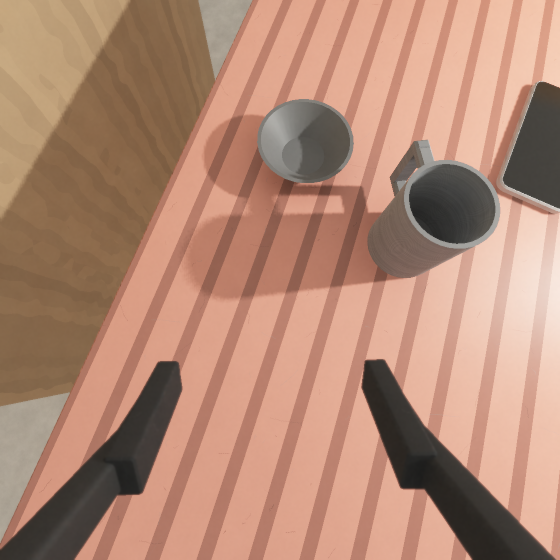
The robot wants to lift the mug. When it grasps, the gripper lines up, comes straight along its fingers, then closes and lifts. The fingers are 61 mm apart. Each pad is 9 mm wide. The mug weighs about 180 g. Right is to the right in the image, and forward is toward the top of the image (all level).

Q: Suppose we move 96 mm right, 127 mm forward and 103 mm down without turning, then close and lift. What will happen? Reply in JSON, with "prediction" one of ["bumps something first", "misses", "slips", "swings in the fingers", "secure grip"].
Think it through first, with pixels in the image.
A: Open fingertips: (358, 191) and (437, 191)
Their height above the table: 68 mm
Way in: clear.
The fingers overlap it by 23 mm from their tips.
Width at the pads: 11 mm
Once gripped, the pads press on it about 10° from head-on.
Weight: about 180 g
Center of mass: (418, 222)
The pads can hold that.
Answer: {"prediction": "secure grip"}
